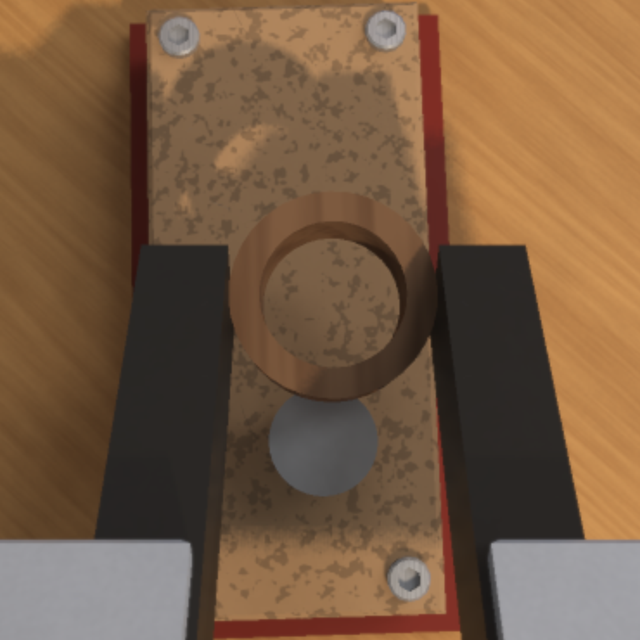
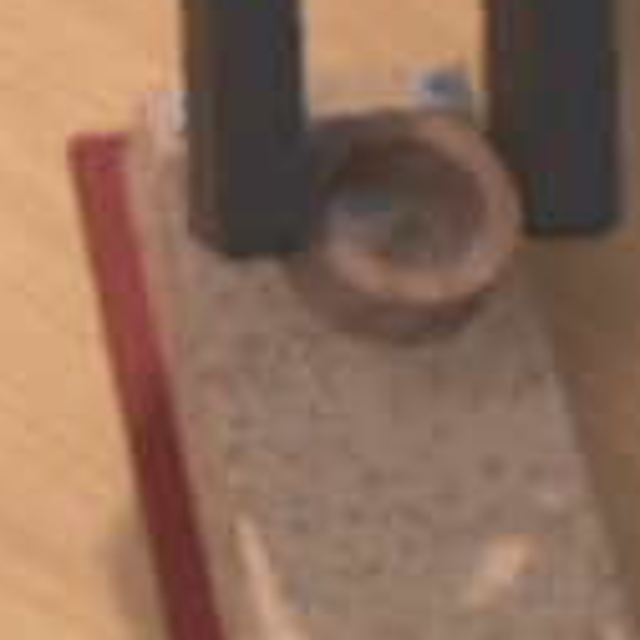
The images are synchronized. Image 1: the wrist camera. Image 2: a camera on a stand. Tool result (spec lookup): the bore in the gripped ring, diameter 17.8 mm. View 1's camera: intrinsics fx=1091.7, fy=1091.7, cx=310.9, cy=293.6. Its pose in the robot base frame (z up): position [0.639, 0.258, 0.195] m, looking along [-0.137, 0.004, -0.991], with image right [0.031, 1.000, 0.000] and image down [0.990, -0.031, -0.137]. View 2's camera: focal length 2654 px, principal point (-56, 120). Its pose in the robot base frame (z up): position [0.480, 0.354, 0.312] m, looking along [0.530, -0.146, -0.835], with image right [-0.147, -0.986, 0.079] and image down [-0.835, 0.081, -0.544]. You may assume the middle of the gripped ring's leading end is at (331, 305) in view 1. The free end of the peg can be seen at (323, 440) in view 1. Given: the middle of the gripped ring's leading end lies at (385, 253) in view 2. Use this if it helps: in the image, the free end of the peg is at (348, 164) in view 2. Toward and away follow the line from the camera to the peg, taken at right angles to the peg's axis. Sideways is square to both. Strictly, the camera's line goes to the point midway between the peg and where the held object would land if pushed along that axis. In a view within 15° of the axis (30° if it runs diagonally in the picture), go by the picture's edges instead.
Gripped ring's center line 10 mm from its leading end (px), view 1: (333, 295)
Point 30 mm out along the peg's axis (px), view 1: (326, 439)
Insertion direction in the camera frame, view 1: [0.00, 0.14, 0.99]
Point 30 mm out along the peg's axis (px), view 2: (404, 23)
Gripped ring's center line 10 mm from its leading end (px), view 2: (405, 208)
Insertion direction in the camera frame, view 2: [-0.08, 0.54, 0.84]
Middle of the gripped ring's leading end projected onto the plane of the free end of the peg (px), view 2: (369, 290)
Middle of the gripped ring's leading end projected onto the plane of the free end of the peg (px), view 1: (330, 313)

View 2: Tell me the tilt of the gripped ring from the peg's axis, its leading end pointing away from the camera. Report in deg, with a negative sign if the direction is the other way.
0

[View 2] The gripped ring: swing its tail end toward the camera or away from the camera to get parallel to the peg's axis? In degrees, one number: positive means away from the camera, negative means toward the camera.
0

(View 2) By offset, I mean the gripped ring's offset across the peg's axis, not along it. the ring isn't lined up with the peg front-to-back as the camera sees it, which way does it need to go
back, away from the camera

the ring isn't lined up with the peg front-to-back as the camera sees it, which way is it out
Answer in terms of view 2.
forward, toward the camera

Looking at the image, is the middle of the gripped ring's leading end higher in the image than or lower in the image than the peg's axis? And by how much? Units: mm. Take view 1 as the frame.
Higher, 17.4 mm

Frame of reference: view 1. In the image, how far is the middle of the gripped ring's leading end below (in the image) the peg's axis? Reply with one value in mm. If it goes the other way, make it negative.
-17.4

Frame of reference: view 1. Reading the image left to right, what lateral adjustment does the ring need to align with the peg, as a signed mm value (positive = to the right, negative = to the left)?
-1.0 mm

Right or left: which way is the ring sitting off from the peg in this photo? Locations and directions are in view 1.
right
